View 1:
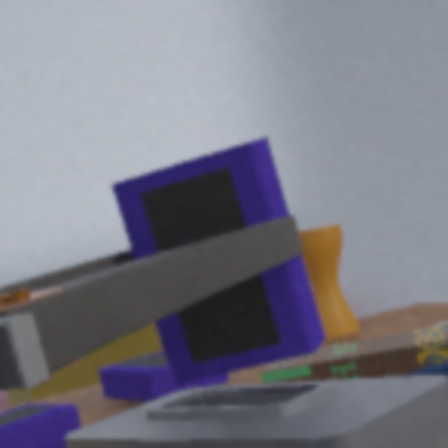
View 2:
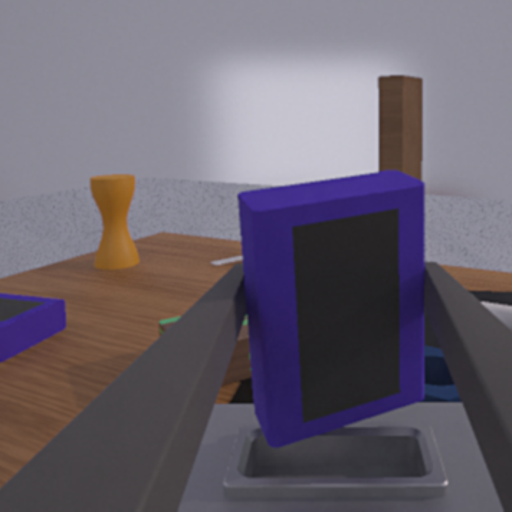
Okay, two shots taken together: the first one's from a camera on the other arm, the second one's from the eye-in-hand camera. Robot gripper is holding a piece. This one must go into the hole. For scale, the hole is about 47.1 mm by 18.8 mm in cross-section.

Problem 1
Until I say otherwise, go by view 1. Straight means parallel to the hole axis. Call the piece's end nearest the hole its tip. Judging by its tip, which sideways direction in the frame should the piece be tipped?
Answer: Left

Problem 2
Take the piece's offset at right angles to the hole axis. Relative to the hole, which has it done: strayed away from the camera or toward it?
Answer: away

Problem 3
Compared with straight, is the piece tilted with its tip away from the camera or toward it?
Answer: It's tilted with its tip away from the camera.

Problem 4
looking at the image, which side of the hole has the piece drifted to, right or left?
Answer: right

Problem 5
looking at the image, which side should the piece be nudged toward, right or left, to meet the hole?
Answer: left

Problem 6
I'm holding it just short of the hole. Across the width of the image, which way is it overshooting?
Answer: To the right.
